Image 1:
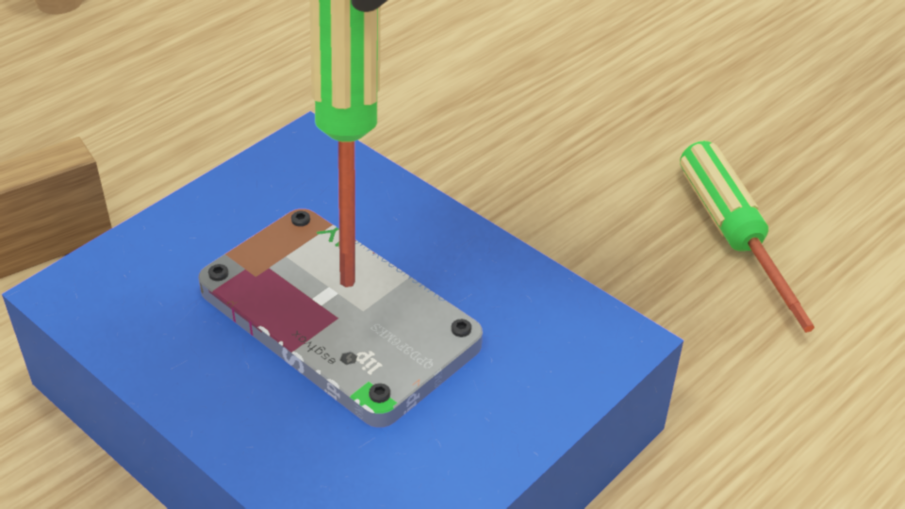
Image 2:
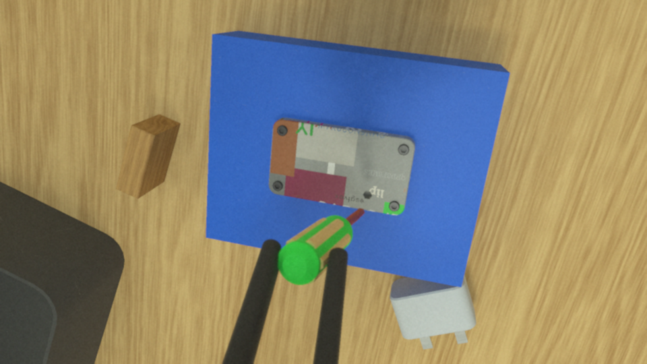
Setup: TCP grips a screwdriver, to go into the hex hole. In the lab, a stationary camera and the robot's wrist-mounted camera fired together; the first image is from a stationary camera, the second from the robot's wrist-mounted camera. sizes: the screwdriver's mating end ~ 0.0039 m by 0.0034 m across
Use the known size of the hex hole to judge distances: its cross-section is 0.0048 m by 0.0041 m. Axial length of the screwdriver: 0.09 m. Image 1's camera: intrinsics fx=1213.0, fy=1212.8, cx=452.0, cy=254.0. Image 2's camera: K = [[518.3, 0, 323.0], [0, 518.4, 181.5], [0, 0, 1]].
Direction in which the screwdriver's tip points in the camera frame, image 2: [0.30, -0.13, 0.95]
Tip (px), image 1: [347, 283]
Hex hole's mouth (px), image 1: [348, 357]
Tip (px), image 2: [361, 211]
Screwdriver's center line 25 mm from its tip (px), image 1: [346, 195]
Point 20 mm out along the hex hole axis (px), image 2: [362, 209]
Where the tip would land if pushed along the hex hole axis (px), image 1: [351, 355]
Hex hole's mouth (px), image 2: [367, 195]
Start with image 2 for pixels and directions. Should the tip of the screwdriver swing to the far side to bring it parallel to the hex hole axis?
No
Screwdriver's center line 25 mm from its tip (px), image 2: [347, 222]
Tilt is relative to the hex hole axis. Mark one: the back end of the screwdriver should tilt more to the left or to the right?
right
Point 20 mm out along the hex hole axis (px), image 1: [345, 304]
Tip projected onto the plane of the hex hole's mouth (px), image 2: [367, 193]
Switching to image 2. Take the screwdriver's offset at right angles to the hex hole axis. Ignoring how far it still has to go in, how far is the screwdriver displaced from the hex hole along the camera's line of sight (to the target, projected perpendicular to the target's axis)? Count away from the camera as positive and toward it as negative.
-1.1 mm
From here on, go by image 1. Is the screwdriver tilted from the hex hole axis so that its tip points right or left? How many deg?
2° left
